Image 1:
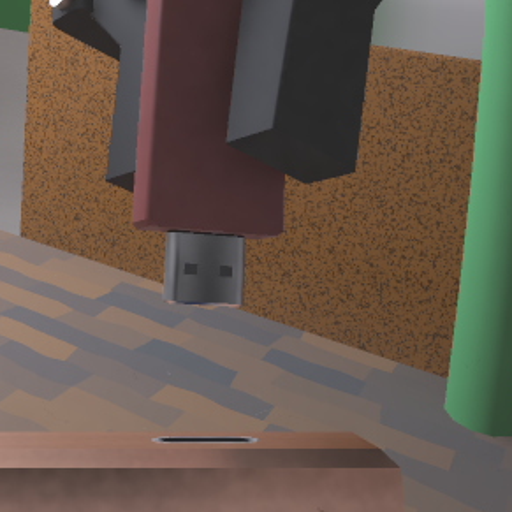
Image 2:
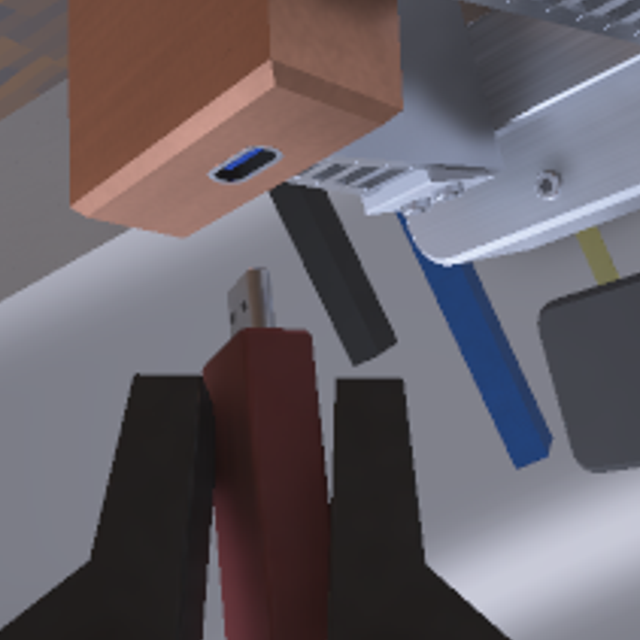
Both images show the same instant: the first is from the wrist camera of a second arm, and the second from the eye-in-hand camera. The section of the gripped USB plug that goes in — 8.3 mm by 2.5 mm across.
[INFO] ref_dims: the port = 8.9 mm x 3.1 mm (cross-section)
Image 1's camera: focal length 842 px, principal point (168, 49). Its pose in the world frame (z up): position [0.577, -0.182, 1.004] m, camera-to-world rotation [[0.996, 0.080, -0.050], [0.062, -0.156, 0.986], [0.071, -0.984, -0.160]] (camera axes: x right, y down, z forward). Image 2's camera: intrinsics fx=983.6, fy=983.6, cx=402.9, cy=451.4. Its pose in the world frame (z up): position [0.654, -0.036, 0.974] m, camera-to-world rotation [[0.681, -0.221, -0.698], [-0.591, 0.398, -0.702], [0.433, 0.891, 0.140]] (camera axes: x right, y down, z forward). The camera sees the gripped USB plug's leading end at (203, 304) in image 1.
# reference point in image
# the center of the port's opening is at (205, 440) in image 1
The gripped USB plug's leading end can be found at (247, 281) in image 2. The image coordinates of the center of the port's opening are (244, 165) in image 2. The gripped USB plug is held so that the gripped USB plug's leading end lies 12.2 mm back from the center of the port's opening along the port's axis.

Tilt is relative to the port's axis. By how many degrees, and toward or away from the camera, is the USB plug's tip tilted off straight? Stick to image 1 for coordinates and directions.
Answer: 2 degrees, away from the camera.
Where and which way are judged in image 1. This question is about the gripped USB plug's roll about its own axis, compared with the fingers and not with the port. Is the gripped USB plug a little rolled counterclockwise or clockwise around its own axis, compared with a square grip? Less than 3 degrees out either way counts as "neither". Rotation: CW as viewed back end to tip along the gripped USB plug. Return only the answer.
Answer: clockwise
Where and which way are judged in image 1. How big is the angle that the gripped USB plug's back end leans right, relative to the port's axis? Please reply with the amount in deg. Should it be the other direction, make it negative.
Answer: 3
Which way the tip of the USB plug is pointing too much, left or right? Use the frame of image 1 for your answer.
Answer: It points too much to the left.
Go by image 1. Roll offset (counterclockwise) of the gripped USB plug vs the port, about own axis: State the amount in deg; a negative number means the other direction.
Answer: 15
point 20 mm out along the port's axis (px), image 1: (202, 225)
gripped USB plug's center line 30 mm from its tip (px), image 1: (216, 18)
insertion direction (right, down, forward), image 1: [0.00, 0.95, -0.31]
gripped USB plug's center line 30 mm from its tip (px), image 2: (276, 579)
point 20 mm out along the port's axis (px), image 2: (251, 356)
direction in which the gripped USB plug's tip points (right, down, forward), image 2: [-0.12, -0.98, 0.15]
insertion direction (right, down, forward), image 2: [-0.05, -0.99, 0.13]
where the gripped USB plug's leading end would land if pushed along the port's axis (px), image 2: (243, 165)
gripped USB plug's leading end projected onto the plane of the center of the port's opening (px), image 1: (204, 440)
